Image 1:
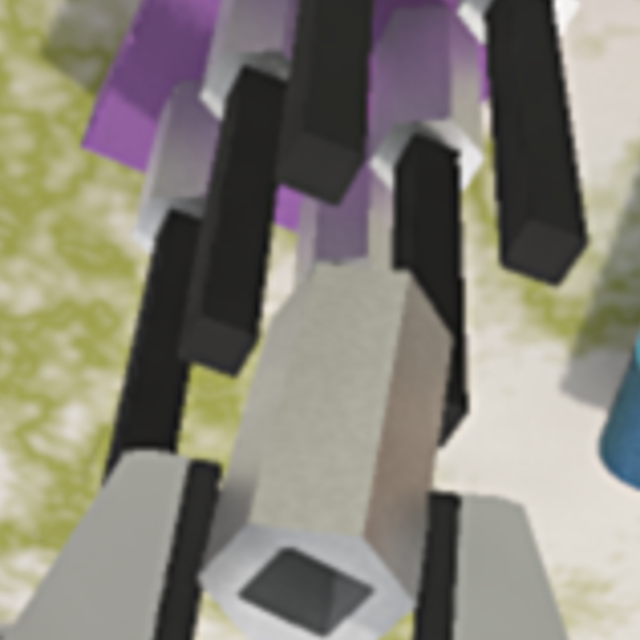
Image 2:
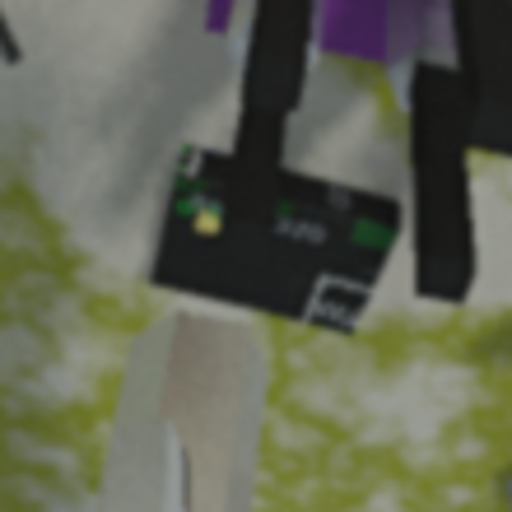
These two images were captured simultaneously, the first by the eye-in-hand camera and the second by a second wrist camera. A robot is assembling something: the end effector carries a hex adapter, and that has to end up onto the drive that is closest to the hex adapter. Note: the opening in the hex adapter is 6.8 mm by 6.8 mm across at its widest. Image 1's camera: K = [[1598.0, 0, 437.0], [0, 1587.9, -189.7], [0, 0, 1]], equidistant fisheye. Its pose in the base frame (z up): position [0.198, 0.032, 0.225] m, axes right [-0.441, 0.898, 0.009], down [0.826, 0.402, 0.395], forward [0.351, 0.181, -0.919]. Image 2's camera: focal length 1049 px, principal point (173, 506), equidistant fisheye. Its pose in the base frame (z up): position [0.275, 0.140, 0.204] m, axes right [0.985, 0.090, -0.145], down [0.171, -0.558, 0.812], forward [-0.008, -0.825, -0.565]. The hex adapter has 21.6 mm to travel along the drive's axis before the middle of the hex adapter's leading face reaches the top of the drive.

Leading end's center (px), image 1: (361, 326)
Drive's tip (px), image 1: (320, 170)
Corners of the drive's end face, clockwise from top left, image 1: (301, 130), (368, 157), (338, 208), (272, 182)
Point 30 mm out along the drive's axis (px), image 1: (298, 407)
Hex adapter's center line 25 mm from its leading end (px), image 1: (311, 562)
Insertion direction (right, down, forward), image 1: [-0.01, -0.39, 0.92]
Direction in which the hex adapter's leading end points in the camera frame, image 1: [0.09, -0.35, 0.93]
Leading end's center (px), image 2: (201, 352)
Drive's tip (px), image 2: (243, 243)
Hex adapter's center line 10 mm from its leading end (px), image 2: (186, 436)
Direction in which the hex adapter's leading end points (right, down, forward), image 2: [0.15, -0.87, 0.47]
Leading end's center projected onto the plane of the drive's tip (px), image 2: (225, 216)
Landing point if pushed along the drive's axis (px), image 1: (368, 164)
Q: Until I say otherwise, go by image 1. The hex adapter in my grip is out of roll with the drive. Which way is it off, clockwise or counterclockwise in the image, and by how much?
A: Clockwise, by 7°.
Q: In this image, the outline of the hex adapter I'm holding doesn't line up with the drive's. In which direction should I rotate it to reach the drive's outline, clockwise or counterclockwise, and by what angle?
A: Counterclockwise, 7°.
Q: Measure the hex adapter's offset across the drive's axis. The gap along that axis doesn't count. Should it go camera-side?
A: No.
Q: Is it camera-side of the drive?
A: Yes.
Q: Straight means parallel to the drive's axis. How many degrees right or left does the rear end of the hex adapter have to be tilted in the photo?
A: 6° right.
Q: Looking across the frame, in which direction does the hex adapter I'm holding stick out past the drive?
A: To the right.
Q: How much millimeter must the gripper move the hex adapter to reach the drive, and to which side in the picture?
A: 4.2 mm to the left
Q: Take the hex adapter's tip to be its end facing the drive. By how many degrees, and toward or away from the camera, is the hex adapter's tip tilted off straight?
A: 2 degrees, away from the camera.
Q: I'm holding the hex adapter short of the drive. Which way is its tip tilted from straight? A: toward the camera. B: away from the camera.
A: B
